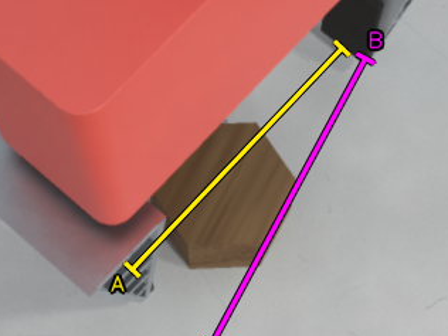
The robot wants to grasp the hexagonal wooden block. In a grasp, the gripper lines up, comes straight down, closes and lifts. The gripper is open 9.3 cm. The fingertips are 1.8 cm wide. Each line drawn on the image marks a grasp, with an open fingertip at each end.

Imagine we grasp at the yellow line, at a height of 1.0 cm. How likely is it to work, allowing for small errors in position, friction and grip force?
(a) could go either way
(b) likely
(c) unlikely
b
